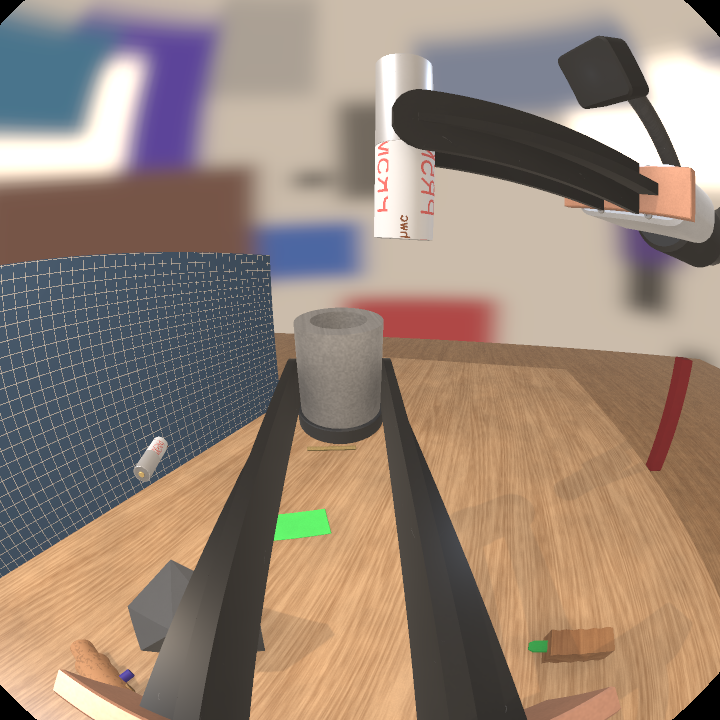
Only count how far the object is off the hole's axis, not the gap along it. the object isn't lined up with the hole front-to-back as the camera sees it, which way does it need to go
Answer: forward, toward the camera

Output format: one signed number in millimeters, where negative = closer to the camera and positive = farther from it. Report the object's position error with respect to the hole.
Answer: 2.9

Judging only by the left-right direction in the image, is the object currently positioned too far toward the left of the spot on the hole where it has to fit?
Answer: No

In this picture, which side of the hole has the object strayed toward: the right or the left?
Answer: It has strayed toward the right.
